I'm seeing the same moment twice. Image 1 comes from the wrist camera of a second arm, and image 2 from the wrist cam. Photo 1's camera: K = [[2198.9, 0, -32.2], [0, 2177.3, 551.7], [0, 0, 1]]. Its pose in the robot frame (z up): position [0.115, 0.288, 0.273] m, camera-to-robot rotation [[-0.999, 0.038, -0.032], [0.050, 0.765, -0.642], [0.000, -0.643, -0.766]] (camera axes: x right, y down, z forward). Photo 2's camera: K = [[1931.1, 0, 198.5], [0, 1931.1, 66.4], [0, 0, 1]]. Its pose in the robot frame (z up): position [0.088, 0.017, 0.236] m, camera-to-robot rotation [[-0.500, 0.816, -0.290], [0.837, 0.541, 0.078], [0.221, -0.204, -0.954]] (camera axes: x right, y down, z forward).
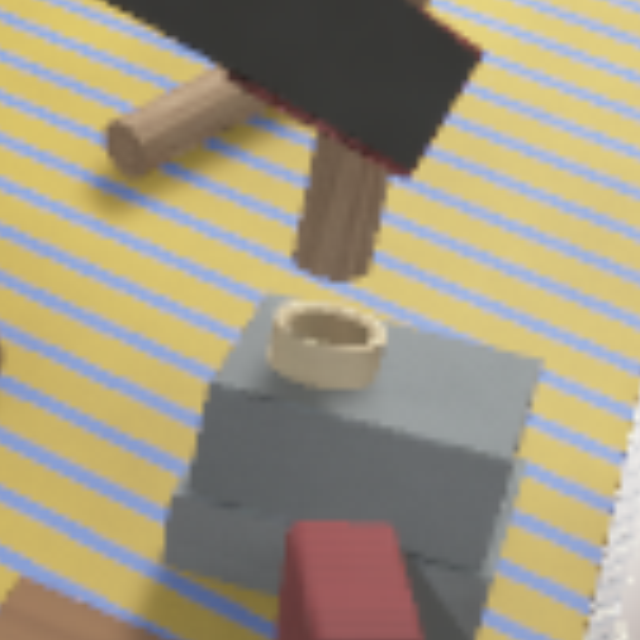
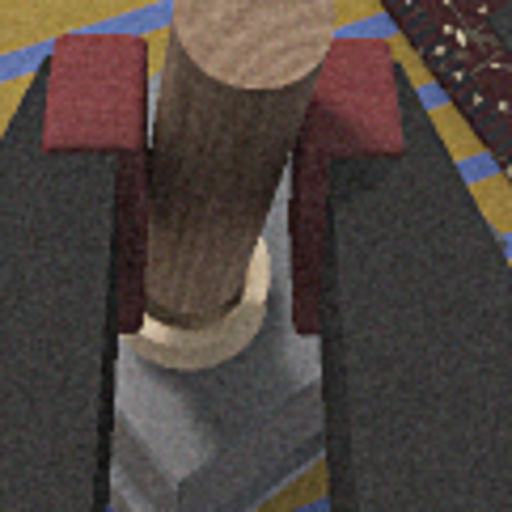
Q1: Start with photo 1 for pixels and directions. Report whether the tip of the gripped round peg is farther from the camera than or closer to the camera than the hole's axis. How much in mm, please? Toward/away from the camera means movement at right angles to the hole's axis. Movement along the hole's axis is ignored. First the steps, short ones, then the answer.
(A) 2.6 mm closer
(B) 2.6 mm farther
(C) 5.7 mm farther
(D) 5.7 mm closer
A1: Photo 1: leading end at [331, 261], hole at [331, 324]
Photo 2: leading end at [190, 256], hole at [187, 268]
Let g be the gap along the axis, d the offset away from photo 1's camera, and s the offset to the right in photo 1
s ≈ -2.1 mm
In photo 1 it looks 9.4 mm out along the axis: 0.92 g + 0.39 d = 9.4
In photo 2 it looks 0.3 mm across the axis (right is positive): -0.69 d + 0.72 s = 0.3
Solving: g = 11.3 mm, d = -2.6 mm
Answer: A
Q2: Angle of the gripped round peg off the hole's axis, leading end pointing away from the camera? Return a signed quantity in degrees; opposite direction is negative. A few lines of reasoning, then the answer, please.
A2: If it were straight, the gripped round peg would be seen about 69° from end-on
It's seen about 62° from end-on
Its rear end leans 69 - 62 = 7° closer to the camera, so its leading end points farther from the camera
Answer: 7
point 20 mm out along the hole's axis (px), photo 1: [358, 205]
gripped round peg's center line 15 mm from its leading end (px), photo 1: [349, 174]
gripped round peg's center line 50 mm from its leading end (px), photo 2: [241, 63]
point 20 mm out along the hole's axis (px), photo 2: [187, 189]
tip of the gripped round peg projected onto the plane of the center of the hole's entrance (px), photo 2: [189, 298]
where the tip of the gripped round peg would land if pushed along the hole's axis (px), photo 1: [316, 328]
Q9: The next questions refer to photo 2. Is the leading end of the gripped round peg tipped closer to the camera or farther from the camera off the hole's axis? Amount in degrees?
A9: farther, 6°
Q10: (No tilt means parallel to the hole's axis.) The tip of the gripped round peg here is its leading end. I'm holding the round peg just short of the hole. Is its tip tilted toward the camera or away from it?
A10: Away from the camera.
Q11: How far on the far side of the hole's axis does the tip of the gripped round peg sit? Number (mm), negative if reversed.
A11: -3.4
